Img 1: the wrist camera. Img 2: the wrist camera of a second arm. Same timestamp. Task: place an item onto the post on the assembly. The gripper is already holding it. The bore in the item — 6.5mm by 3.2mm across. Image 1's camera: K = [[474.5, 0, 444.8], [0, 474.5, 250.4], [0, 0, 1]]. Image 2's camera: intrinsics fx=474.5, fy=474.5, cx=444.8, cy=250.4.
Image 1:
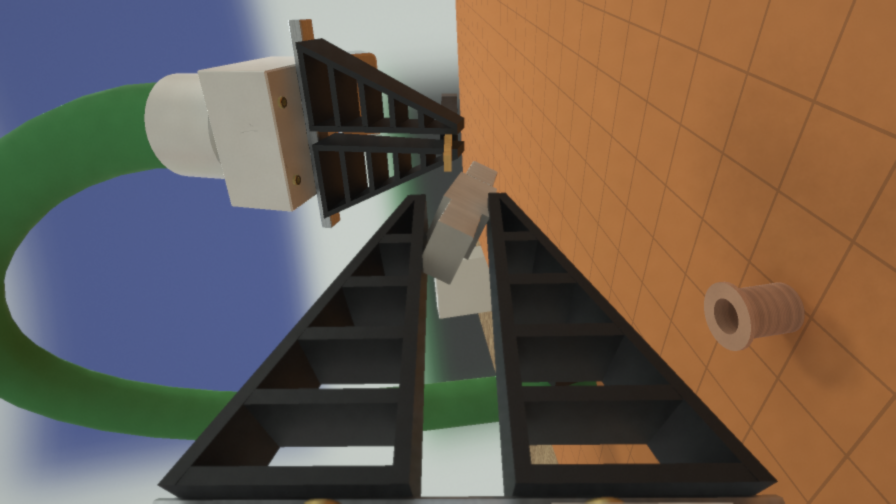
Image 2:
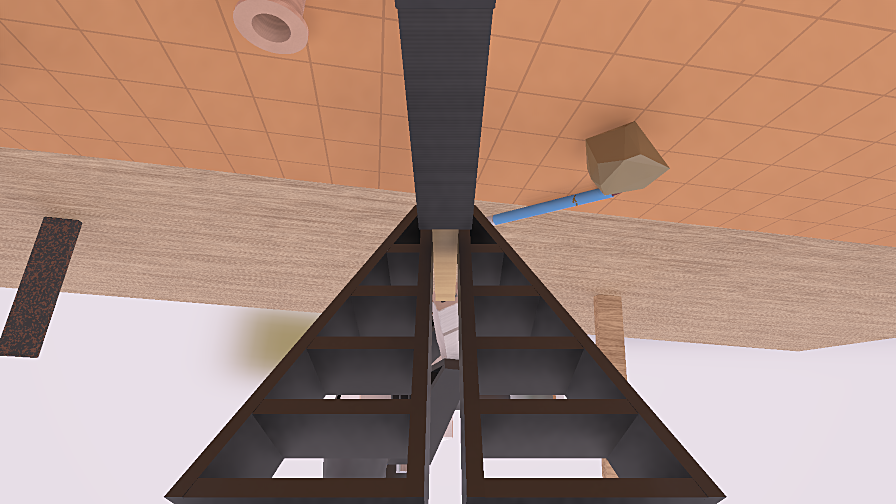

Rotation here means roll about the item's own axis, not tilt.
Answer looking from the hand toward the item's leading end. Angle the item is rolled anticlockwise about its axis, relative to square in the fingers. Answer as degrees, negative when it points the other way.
-24.9
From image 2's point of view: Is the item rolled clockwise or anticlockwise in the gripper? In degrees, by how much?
Anticlockwise, 24.9 degrees
